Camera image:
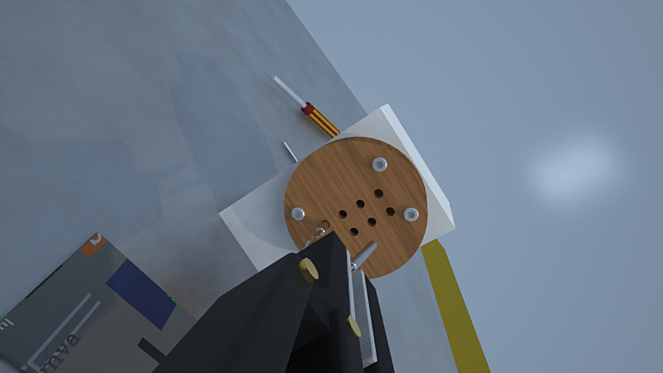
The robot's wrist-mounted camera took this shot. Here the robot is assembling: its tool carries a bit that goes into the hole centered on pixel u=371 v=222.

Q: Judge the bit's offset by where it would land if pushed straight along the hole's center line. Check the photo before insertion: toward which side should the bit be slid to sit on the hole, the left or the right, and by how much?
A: The left, 3.7 mm

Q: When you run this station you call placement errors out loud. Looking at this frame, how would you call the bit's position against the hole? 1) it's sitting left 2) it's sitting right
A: 2

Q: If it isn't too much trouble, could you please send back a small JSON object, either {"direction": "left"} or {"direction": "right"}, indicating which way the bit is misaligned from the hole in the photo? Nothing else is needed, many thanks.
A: {"direction": "right"}

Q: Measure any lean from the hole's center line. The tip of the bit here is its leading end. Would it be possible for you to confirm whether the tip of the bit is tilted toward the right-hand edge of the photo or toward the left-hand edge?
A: It is tilted toward the right-hand edge.

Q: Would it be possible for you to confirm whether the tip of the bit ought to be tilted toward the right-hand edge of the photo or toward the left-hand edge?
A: It ought to be tilted toward the left-hand edge.

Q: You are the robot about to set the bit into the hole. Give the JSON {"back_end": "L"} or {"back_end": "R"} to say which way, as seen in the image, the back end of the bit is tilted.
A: {"back_end": "L"}
